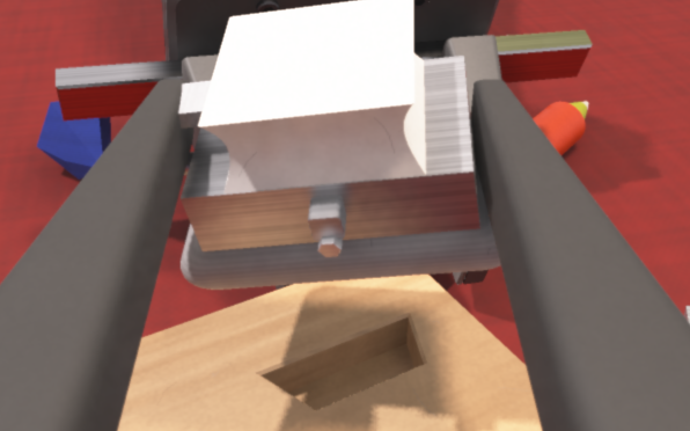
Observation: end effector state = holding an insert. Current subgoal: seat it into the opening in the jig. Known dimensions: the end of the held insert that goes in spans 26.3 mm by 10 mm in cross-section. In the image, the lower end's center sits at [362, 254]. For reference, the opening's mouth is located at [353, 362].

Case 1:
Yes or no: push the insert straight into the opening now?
No. Tilt the insert's rear end 10° to the right and 12° away from the viewer, pivoting on its lower end. Turn it 34° anticlockwise, as seen from its rear end. Shift the insert 1.1 mm to the left and 4.8 mm toward the viewer. Then guide it straight in.

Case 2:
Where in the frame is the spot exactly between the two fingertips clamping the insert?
[331, 107]

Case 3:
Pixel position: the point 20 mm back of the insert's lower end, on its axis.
[337, 154]

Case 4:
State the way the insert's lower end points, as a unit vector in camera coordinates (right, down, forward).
[0.19, 0.76, 0.62]

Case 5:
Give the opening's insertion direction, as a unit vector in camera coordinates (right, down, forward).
[0.01, 0.88, 0.47]

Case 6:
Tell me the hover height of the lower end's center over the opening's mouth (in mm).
16.9

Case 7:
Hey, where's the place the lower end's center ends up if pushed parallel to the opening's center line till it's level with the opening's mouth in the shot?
[361, 341]

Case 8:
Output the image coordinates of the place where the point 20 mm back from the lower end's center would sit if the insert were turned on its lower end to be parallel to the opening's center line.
[363, 136]
